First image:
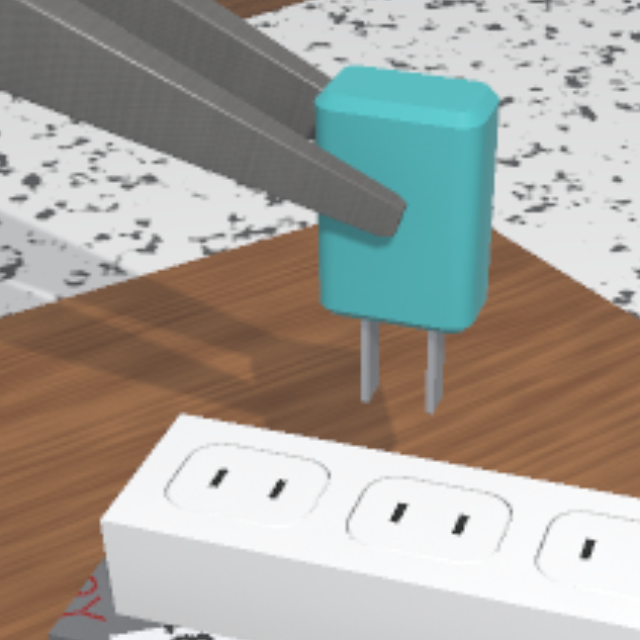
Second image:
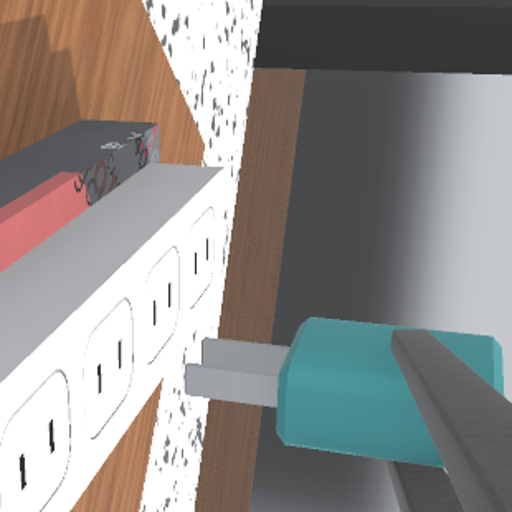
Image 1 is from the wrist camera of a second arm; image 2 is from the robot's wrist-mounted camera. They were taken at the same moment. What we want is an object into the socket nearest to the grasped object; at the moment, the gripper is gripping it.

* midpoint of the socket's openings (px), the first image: x=429, y=518
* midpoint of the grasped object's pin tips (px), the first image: x=401, y=400
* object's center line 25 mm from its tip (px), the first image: x=404, y=275
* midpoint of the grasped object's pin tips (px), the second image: x=193, y=365
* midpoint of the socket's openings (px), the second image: x=110, y=366
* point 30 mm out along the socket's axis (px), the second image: x=247, y=384
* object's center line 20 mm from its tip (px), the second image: x=294, y=377
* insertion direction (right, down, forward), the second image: [-0.95, -0.11, 0.30]
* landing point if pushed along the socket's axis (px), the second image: x=95, y=352
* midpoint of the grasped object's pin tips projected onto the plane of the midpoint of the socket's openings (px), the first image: x=399, y=492
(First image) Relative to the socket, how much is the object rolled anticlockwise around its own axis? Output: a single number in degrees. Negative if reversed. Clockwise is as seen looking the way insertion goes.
0
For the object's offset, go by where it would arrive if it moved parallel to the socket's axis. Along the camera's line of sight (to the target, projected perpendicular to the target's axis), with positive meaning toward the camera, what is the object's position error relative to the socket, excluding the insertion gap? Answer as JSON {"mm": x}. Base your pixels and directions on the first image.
{"mm": -8.7}
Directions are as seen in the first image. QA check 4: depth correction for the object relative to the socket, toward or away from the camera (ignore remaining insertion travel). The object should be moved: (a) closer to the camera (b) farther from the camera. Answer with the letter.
a
